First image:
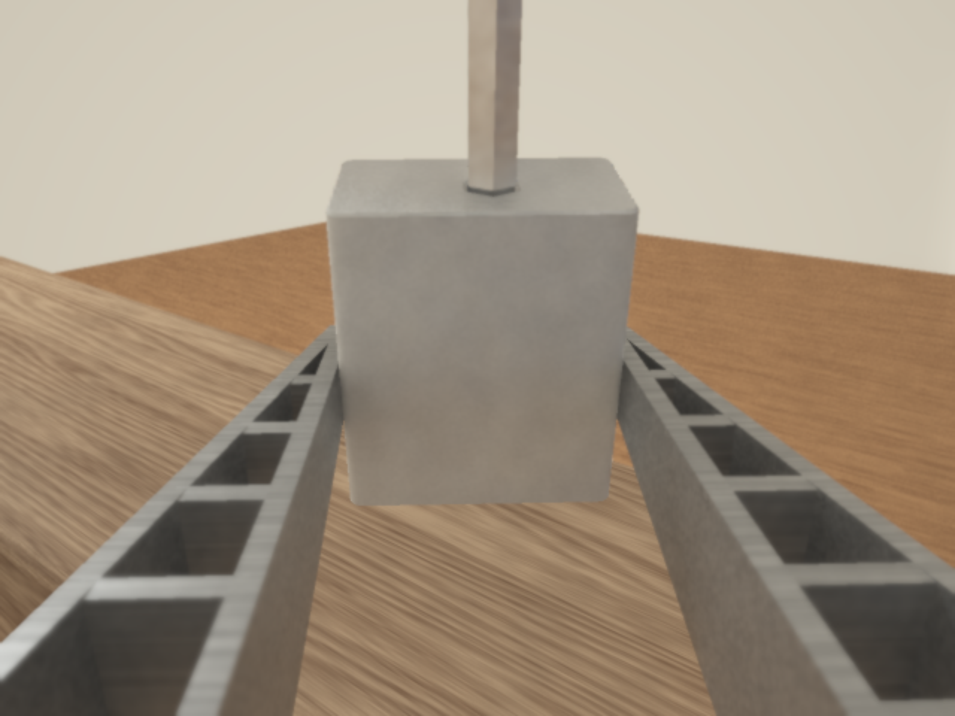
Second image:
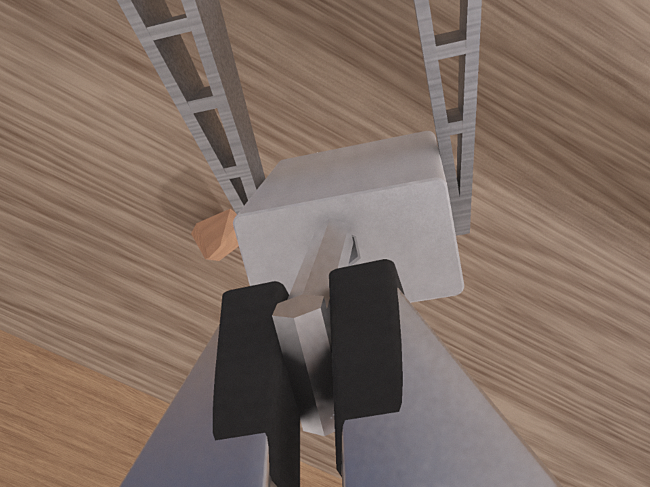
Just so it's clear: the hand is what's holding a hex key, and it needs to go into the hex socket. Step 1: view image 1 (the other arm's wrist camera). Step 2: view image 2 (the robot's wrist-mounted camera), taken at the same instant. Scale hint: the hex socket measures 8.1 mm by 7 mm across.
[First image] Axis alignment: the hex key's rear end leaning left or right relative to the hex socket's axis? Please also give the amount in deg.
0 degrees

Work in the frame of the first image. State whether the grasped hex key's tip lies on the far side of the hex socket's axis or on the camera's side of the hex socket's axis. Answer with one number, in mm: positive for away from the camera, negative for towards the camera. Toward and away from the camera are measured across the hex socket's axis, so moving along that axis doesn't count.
-3.7

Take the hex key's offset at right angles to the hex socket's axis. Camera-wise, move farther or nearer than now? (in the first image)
Farther
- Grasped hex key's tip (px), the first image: (491, 184)
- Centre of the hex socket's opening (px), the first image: (491, 185)
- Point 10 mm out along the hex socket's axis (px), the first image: (492, 116)
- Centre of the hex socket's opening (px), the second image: (338, 250)
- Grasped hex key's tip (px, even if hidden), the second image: (334, 235)
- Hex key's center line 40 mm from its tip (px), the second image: (305, 328)
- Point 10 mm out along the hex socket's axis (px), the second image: (333, 269)
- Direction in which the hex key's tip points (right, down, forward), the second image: [0.11, -0.33, 0.94]
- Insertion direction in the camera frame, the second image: [0.11, -0.34, 0.94]
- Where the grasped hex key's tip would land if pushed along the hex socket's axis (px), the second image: (335, 233)
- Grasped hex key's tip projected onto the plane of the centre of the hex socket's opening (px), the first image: (491, 194)
